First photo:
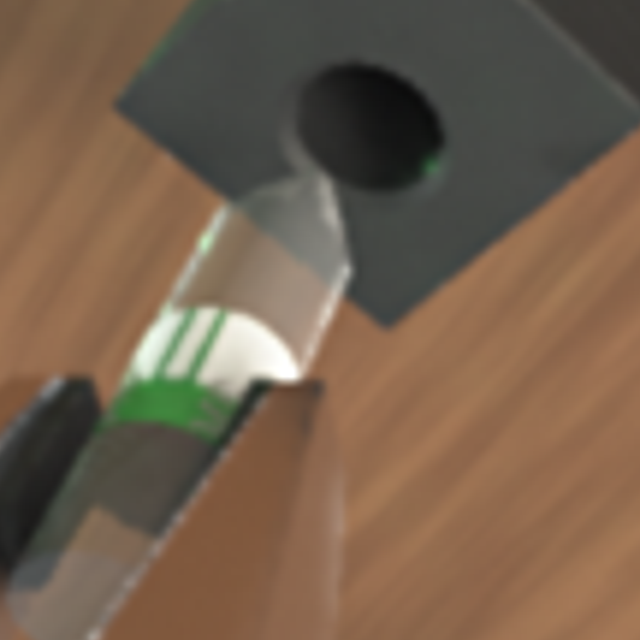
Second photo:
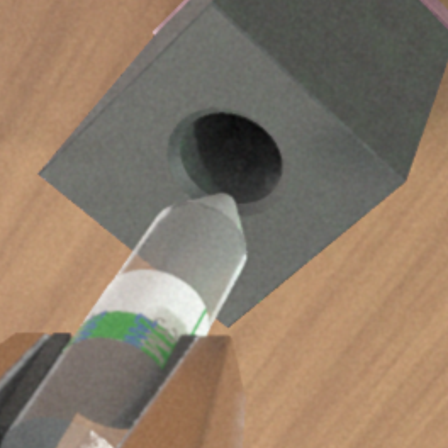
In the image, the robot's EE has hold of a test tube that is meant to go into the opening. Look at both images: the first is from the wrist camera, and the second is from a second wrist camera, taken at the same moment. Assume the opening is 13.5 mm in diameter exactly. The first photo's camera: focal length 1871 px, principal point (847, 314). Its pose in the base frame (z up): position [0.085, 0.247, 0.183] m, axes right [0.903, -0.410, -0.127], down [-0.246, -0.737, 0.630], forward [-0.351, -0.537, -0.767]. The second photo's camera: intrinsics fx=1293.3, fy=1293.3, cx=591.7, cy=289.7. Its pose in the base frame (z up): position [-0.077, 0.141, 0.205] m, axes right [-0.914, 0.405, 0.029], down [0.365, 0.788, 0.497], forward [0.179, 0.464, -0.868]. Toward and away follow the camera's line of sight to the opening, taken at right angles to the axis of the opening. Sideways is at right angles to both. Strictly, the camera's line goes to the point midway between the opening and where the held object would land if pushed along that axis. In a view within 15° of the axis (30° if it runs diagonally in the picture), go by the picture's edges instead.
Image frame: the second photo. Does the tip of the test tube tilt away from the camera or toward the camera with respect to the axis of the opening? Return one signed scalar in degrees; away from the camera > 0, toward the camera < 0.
1

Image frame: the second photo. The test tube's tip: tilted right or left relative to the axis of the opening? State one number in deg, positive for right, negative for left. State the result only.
1

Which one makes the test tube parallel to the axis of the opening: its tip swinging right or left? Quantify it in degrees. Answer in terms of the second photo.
left, 1°

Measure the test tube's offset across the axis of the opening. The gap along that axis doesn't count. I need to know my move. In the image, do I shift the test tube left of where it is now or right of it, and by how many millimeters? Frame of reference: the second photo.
Left of it, 2.0 mm

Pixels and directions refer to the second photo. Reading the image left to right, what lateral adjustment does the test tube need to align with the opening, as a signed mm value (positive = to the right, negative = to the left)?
-2.0 mm
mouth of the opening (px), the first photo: (365, 136)
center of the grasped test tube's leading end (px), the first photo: (314, 184)
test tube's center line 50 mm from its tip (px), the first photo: (99, 609)
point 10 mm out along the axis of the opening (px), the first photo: (335, 195)
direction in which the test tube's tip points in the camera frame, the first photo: [0.05, -0.60, 0.80]
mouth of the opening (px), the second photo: (228, 163)
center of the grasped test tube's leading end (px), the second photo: (223, 203)
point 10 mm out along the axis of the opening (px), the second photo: (205, 201)
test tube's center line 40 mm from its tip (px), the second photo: (105, 397)
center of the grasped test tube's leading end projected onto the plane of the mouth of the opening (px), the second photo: (244, 168)
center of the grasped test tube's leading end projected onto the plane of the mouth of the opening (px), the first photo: (343, 130)
